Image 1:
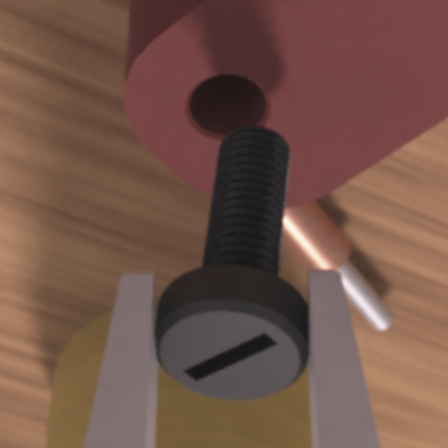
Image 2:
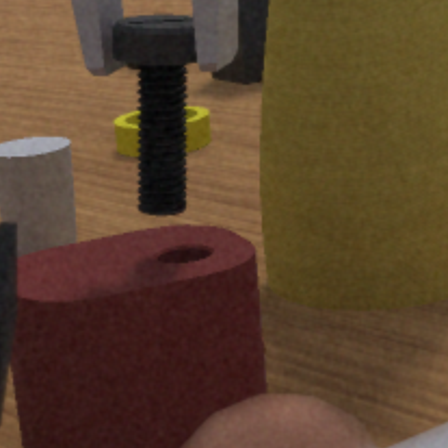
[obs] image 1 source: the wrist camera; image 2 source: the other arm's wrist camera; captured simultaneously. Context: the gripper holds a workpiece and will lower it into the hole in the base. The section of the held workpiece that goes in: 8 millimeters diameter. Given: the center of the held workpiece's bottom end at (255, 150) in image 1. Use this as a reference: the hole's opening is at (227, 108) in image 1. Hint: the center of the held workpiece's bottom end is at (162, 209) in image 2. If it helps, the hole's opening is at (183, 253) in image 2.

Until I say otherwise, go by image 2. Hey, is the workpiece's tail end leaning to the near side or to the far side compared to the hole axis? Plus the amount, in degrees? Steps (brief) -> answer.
If it were straight, the workpiece would be seen about 75° from end-on
It's seen about 74° from end-on
Its tail end leans 75 - 74 = 1° to the near side, so its tip points to the far side
So: Near side, 1°
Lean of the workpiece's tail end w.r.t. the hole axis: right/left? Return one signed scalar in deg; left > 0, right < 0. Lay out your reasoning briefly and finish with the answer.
Tip at (162, 209)
20 mm back along its center line: (162, 82)
If it were straight, that would be at (148, 82)
The difference has a component of 13.4 px right
At about 6.57 px/mm, that's 13.4 / 6.57 = 2.0 mm
Its tail end leans asin(2.0 / 20) = 6° that way, so its tip points left
So: -6
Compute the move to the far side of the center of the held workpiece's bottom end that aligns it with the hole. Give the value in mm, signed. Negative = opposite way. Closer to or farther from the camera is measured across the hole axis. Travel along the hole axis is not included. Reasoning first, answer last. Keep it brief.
Image 2: tip at (162, 209), hole at (183, 253)
Image 1: tip at (255, 150), hole at (227, 108)
Let g be the gap along the axis, d the offset away from image 2's camera, and s the offset to the right in image 2
s ≈ -2.7 mm
In image 2 it looks 7.2 mm out along the axis: 0.96 g + 0.29 d = 7.2
In image 1 it looks 4.5 mm out along the axis: 0.64 g + 0.71 d + 0.3 s = 4.5
Solving: g = 7.2 mm, d = 1.0 mm
So: -1.0
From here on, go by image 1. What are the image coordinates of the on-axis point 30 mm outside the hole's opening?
(228, 304)
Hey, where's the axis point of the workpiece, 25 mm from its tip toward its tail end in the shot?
(233, 325)
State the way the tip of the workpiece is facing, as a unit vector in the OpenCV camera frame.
[0.08, -0.78, 0.62]
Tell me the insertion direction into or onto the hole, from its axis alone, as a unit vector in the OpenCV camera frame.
[-0.02, -0.76, 0.65]
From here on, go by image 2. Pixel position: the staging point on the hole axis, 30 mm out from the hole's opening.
(164, 63)
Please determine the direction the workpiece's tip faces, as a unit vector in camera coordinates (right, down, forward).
[0.01, 0.93, 0.36]
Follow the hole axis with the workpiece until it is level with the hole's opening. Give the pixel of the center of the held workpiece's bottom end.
(166, 253)
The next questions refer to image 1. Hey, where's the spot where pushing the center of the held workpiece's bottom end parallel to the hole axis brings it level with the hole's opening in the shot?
(254, 108)
